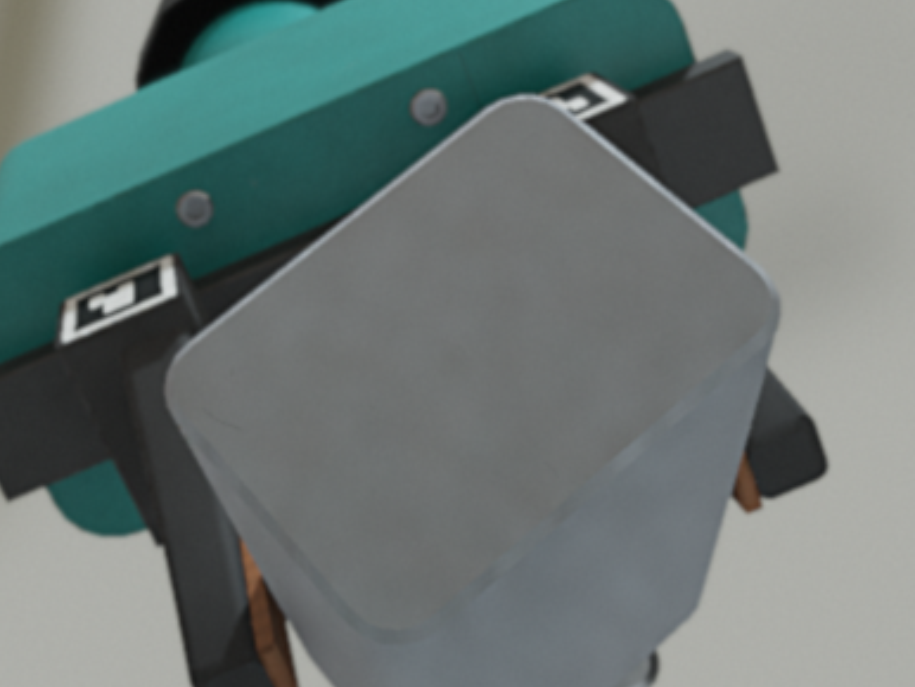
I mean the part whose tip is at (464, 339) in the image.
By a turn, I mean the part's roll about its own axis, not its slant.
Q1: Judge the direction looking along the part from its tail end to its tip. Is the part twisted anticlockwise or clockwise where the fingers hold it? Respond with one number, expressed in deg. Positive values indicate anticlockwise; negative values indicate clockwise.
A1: -19

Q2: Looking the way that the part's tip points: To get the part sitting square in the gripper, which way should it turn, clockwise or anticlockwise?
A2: anticlockwise

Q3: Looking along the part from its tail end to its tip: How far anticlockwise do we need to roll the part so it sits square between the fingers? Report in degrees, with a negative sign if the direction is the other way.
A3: +19

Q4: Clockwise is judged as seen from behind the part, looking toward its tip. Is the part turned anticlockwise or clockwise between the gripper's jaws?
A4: clockwise
